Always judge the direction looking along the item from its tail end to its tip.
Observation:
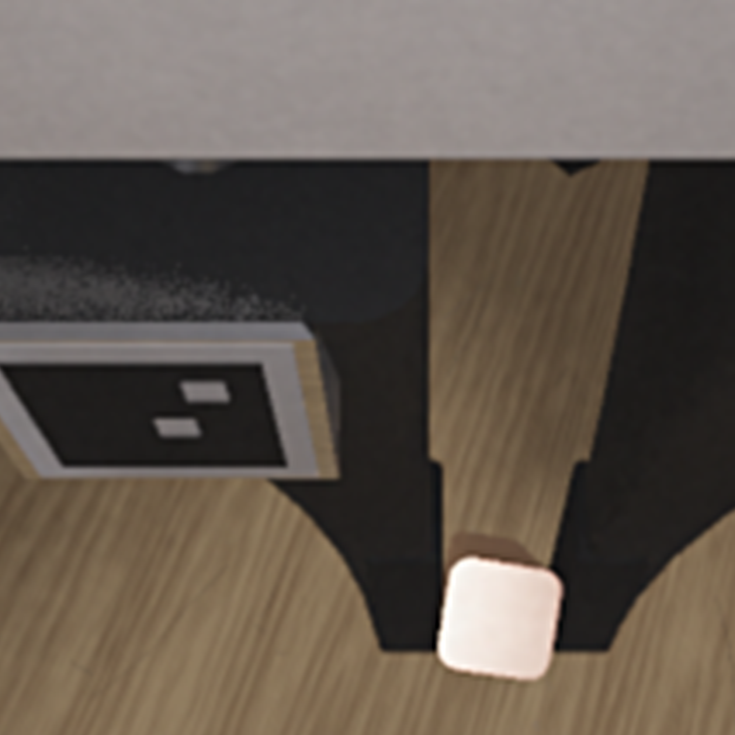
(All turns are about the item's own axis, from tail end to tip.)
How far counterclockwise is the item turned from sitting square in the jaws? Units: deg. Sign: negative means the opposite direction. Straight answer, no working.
-8.9
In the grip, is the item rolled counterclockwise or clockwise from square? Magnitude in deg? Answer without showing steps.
Clockwise, 8.9 degrees
